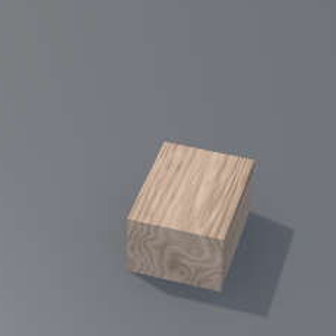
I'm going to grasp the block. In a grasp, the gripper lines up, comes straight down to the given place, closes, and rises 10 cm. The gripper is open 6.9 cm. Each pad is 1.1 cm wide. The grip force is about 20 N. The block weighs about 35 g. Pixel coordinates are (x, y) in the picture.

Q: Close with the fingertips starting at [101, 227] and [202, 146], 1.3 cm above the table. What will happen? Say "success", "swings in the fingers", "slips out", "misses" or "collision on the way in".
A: slips out
